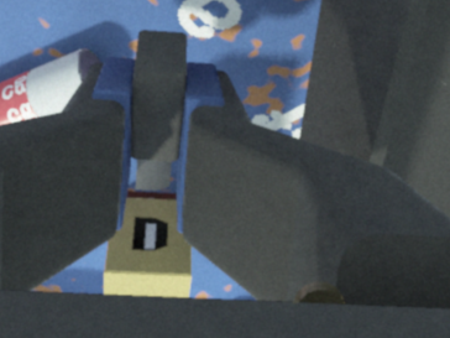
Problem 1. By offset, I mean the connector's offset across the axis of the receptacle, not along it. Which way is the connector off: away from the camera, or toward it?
away

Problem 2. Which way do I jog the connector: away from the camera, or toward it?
toward

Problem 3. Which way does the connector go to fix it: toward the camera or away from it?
Toward the camera, 3 mm.
